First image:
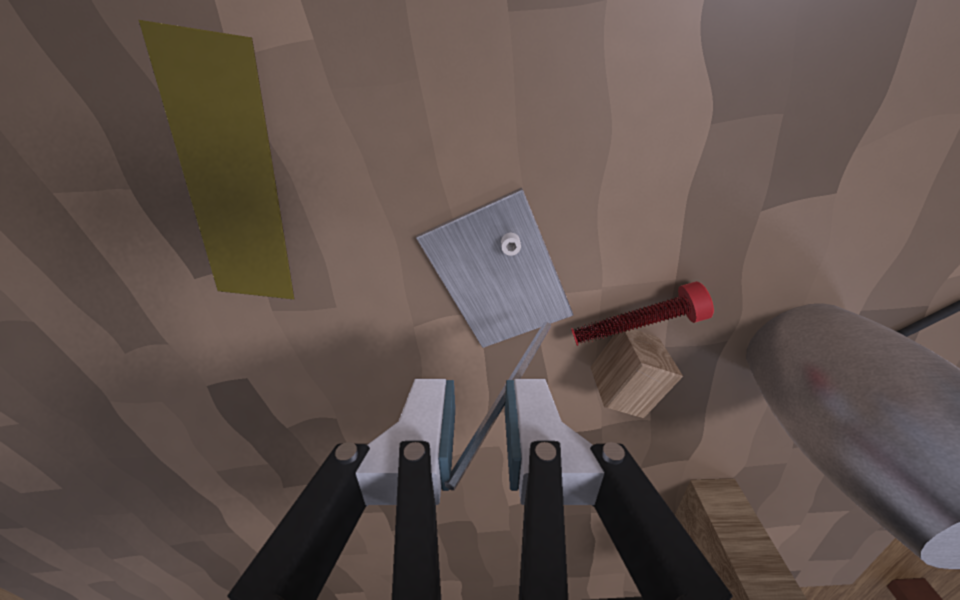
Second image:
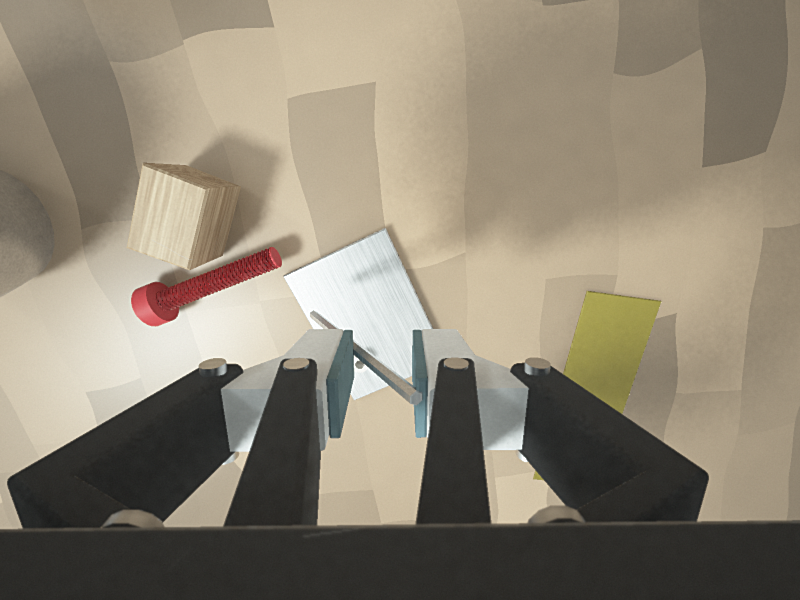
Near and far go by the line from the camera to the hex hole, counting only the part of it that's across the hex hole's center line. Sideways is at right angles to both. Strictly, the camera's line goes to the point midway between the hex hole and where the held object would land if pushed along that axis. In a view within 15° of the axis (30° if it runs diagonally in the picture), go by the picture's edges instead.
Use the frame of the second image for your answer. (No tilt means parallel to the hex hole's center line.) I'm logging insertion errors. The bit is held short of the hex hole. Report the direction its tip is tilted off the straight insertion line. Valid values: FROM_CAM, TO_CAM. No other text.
FROM_CAM

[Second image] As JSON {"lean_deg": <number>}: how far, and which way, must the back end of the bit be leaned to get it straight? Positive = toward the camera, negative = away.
{"lean_deg": -15}

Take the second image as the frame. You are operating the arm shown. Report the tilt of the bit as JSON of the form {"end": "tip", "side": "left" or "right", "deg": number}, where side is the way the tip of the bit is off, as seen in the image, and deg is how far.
{"end": "tip", "side": "left", "deg": 25}

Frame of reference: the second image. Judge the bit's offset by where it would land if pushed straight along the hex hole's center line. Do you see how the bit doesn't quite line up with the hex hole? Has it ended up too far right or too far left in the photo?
It's ended up too far left.

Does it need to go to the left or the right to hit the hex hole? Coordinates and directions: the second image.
right

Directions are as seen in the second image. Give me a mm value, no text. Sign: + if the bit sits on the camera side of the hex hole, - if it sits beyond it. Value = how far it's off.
18.3

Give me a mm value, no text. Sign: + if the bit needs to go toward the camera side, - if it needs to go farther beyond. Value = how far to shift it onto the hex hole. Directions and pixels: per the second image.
-18.3

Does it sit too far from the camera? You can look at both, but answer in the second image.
No.
